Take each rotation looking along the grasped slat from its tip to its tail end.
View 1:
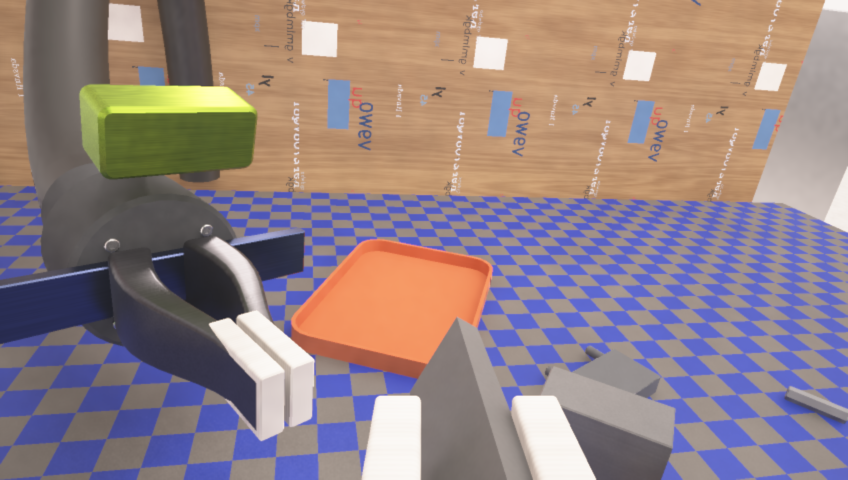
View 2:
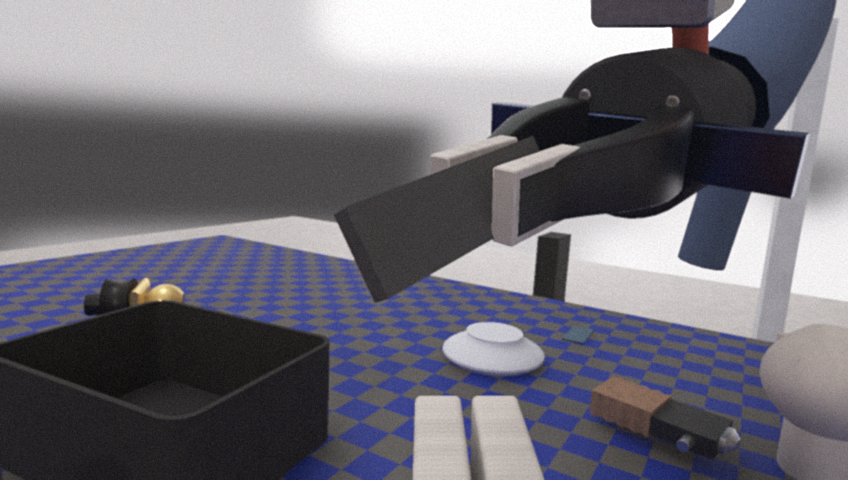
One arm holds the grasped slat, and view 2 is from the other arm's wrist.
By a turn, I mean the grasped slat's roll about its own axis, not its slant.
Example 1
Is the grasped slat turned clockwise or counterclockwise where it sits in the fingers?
Counterclockwise
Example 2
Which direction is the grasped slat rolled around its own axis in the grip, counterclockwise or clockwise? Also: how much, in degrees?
Counterclockwise, 31°
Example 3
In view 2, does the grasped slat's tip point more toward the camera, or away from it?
Toward
